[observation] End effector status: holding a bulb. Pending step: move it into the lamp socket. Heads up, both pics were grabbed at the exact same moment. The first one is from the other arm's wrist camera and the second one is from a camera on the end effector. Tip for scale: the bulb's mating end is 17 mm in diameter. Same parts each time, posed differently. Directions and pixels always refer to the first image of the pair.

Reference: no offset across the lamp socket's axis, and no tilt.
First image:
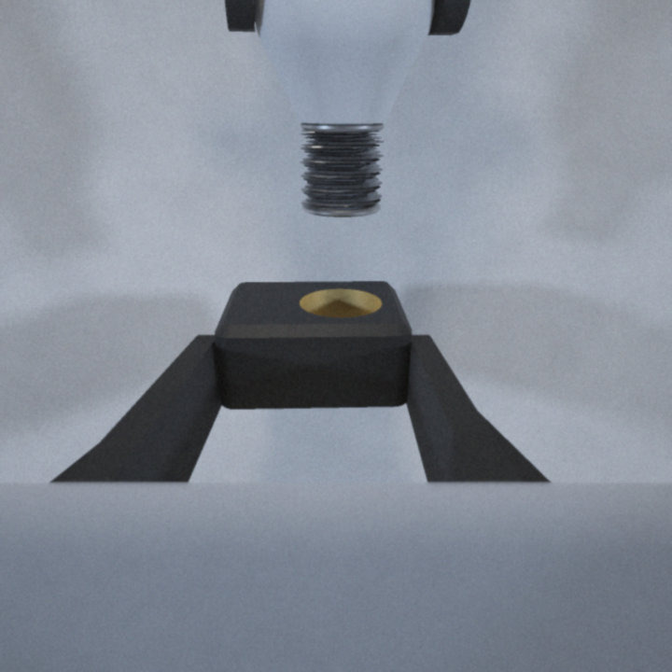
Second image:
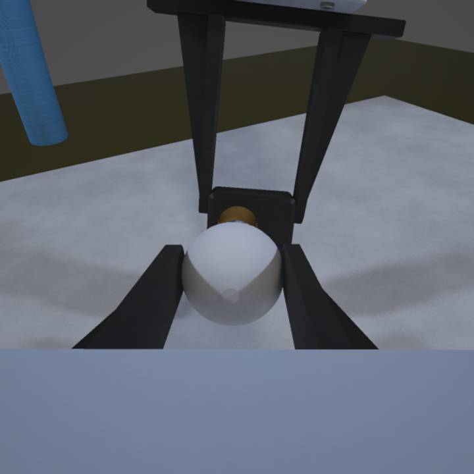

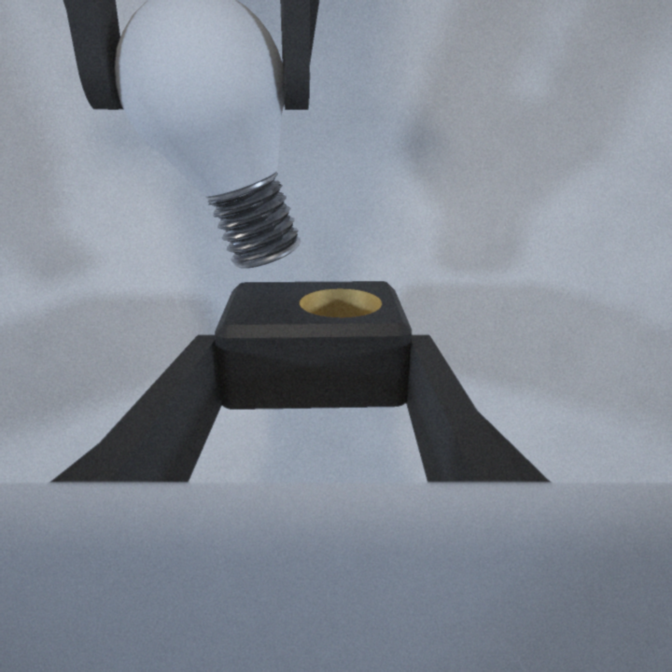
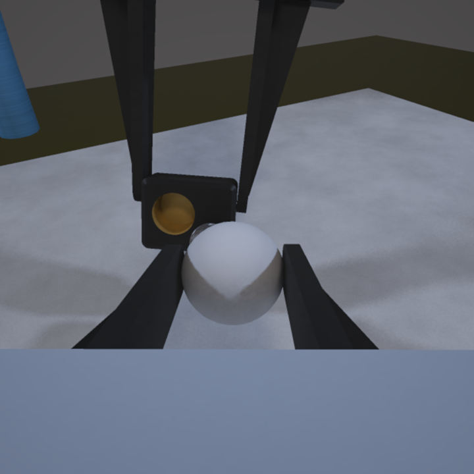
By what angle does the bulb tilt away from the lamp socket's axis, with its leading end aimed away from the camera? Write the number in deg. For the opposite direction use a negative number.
3

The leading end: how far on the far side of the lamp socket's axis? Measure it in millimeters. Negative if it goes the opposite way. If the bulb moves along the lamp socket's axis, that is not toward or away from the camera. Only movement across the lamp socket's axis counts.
8.8

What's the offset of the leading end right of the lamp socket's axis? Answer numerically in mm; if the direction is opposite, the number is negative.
-16.3

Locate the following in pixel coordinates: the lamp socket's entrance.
(340, 302)

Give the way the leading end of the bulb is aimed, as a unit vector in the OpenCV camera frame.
[0.29, 0.84, 0.45]

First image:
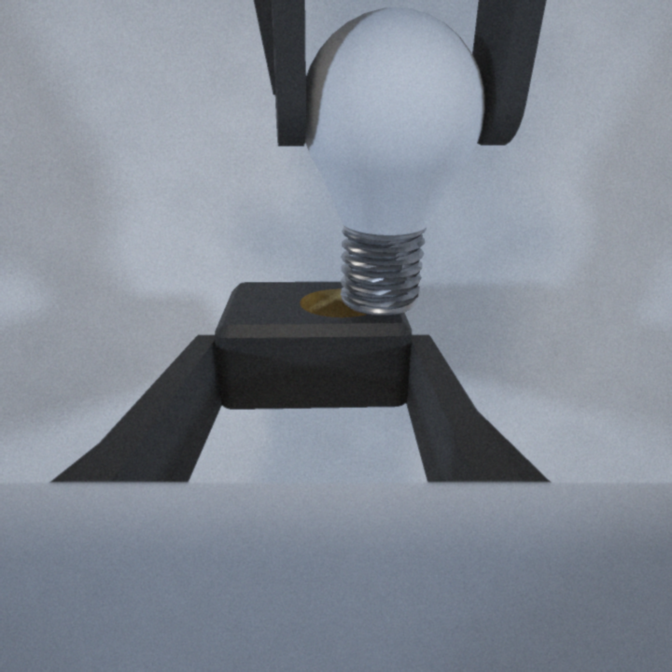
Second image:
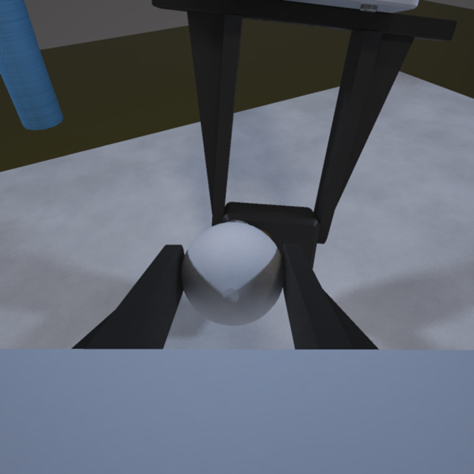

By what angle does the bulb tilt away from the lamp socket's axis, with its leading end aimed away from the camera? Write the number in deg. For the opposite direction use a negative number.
5

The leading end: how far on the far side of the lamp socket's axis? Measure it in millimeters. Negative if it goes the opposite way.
-4.4

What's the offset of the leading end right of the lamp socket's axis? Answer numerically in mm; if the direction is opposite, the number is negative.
8.5

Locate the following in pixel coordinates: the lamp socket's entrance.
(340, 302)

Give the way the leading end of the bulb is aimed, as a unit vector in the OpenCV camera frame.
[-0.02, 0.88, 0.48]

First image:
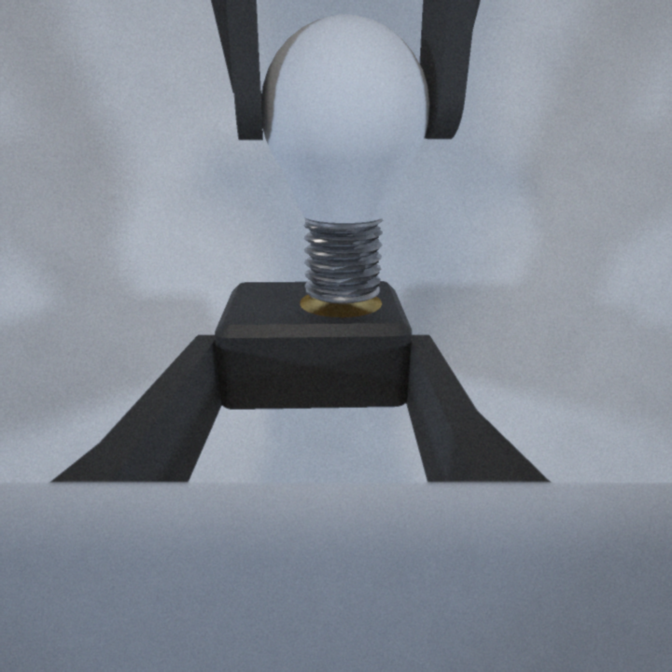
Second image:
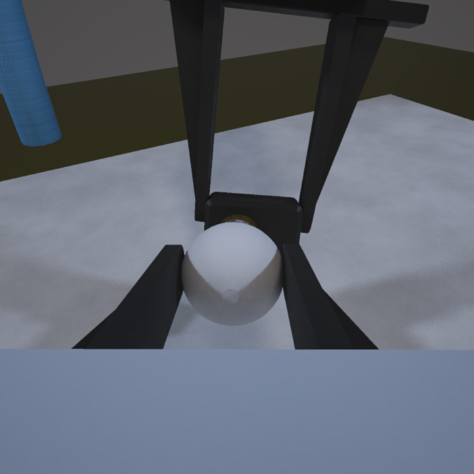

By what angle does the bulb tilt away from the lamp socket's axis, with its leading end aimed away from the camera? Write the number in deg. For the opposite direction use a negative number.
-1

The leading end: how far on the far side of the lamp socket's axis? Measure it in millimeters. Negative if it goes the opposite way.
0.3

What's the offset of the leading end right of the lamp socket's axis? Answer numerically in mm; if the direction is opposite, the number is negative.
0.4

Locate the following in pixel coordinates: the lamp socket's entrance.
(340, 302)

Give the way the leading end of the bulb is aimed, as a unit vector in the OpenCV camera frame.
[0.00, 0.92, 0.40]

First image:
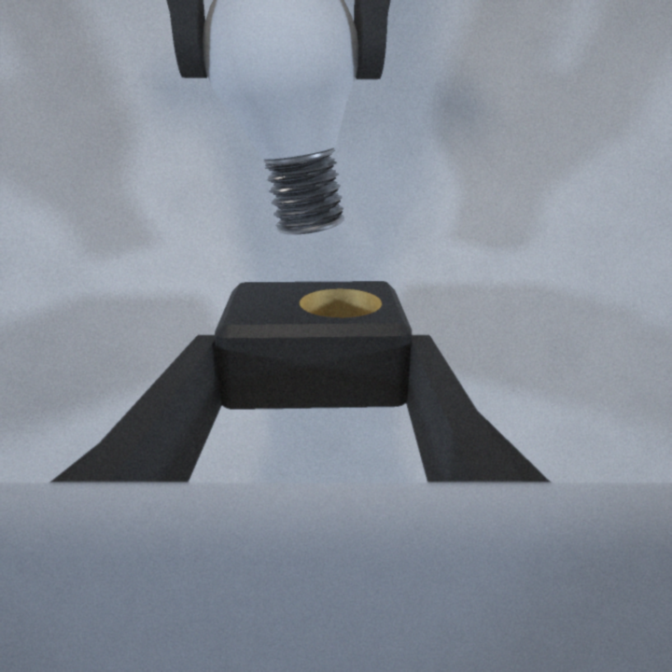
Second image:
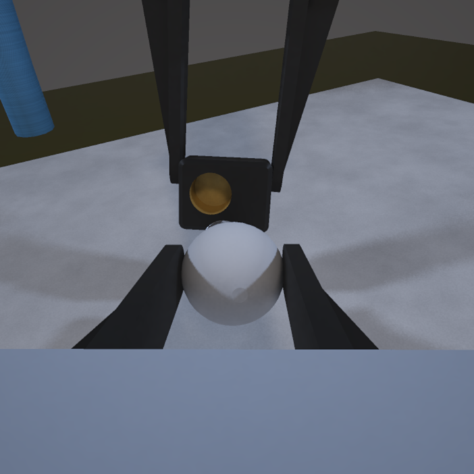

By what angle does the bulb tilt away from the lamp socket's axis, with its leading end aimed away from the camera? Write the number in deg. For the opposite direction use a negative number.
1

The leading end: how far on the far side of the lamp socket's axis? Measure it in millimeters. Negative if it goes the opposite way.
15.8

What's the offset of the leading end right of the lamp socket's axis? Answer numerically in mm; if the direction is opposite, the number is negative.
-6.8

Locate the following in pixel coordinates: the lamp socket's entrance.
(340, 302)

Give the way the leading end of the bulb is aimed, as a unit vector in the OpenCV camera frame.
[0.15, 0.90, 0.42]
